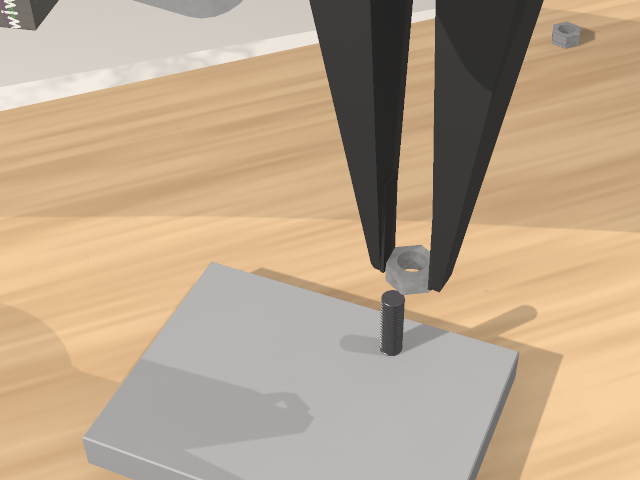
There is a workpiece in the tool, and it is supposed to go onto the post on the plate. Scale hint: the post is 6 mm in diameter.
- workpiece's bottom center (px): (411, 279)
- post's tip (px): (393, 297)
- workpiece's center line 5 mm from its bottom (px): (412, 261)
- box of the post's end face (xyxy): [381, 289, 404, 306]
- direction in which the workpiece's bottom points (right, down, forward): [0.02, 0.75, 0.66]
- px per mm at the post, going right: 4.1

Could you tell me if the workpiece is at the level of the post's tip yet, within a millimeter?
no
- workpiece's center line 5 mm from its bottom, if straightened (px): (412, 261)
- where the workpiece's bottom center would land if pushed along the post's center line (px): (405, 371)

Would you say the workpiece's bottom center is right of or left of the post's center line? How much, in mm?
right, 4 mm

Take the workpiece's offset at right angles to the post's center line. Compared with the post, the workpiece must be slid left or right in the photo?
Left

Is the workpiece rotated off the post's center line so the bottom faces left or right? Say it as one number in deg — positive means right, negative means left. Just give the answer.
0

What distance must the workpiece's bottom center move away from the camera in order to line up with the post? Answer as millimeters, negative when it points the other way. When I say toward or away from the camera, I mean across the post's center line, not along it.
24

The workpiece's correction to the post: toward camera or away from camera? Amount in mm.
Away from camera, 24 mm.
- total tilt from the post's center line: 0°
